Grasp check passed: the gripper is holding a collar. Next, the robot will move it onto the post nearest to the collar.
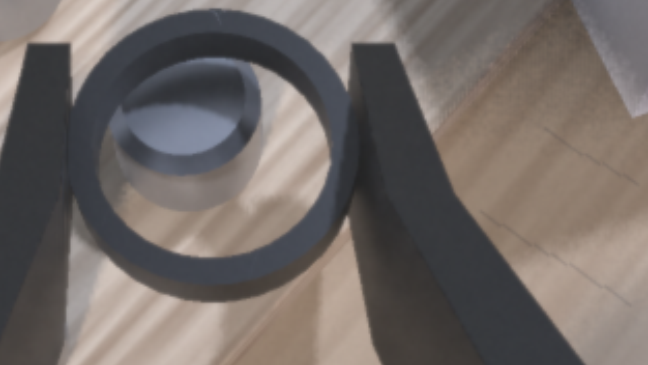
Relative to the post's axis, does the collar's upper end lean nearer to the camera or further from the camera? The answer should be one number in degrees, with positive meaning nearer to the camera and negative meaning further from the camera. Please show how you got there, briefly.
Bottom at (213, 163)
10 mm back along its center line: (210, 132)
If it were straight, that would be at (210, 132)
The difference has a component of 0.2 px nearer to the camera
At about 8.23 px/mm, that's 0.2 / 8.23 = 0.0 mm
Its upper end leans asin(0.0 / 10) = 0° that way
Answer: 0
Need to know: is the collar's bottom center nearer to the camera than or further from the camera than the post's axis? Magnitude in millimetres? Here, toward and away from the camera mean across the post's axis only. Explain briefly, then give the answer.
Bottom at (213, 163), post at (182, 95)
Gap along the axis ≈ 4.3 mm
Pushed straight on, it lands at (215, 176)
Its miss has a component of 84.0 px nearer to the camera
Scale that way ≈ 7.6 px/mm
Offset = 84.0 / 7.6 = 11.1 mm
Answer: nearer, 11.1 mm
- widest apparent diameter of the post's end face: 125 px
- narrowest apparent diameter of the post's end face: 115 px
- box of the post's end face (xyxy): [120, 39, 245, 154]
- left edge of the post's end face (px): (120, 103)
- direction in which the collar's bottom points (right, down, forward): [0.08, 0.47, 0.88]
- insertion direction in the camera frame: [0.08, 0.47, 0.88]
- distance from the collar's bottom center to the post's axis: 11.4 mm
